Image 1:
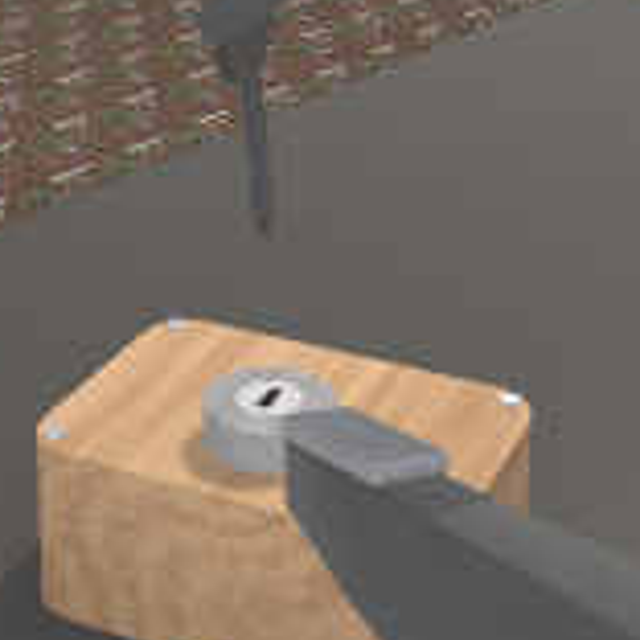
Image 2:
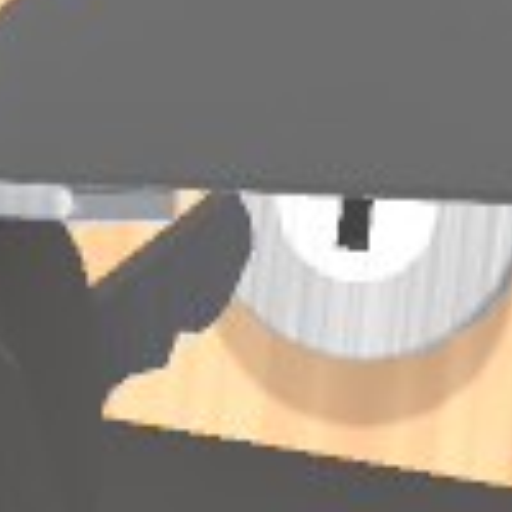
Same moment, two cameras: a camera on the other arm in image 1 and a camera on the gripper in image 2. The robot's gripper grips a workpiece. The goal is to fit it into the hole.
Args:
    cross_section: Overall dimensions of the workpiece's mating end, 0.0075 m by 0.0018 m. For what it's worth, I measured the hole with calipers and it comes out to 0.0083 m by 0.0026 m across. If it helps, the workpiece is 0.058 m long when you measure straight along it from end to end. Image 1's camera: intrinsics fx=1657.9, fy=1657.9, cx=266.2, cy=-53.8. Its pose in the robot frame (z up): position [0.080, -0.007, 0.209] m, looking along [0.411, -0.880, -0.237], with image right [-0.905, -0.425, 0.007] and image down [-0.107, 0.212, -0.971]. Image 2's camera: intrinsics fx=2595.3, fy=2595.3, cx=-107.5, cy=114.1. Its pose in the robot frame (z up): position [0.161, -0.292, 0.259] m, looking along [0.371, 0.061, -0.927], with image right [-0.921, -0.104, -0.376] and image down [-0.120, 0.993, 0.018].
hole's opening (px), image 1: (269, 397)
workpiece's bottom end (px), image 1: (265, 231)
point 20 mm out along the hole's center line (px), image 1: (270, 304)
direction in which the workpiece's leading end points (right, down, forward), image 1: [0.09, 0.91, 0.39]
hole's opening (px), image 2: (357, 200)
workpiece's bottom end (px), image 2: (239, 233)
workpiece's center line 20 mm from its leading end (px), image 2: (150, 310)
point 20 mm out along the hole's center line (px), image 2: (301, 213)
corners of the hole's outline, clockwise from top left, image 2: (347, 149), (378, 153), (367, 252), (335, 247)
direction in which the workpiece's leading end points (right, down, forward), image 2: [0.40, -0.20, 0.89]
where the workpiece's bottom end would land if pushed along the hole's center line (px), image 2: (347, 207)
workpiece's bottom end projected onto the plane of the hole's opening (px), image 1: (264, 398)

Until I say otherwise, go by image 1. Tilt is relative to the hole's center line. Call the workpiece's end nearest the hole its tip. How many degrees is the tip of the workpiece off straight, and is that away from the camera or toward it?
10°, away from the camera

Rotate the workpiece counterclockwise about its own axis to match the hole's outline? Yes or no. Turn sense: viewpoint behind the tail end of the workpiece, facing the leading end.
no

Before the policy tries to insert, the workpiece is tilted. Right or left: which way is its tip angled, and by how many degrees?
Right, 5 degrees

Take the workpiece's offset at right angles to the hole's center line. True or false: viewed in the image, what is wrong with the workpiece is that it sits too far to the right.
False
